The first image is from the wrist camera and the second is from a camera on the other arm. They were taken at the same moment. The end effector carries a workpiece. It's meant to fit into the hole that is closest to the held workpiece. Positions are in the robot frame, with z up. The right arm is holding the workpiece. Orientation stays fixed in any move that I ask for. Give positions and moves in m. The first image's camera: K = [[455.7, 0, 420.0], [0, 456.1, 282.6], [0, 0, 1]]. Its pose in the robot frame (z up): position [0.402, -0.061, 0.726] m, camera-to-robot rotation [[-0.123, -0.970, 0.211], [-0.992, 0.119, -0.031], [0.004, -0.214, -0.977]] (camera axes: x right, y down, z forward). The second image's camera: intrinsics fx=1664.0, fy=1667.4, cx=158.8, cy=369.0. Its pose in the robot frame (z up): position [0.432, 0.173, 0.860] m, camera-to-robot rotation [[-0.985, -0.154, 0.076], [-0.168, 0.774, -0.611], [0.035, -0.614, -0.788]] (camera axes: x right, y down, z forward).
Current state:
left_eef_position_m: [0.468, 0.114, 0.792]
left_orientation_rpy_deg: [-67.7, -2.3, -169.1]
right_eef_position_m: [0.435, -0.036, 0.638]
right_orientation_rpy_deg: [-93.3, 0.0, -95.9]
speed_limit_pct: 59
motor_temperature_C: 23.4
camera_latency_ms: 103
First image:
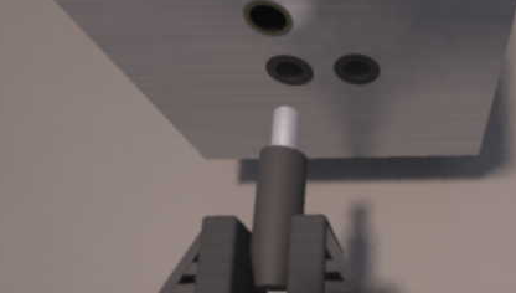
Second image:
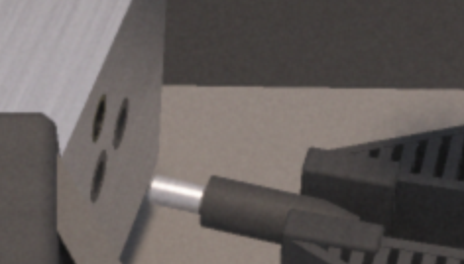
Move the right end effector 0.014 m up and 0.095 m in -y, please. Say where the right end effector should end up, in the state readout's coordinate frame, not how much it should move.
[0.435, -0.131, 0.652]
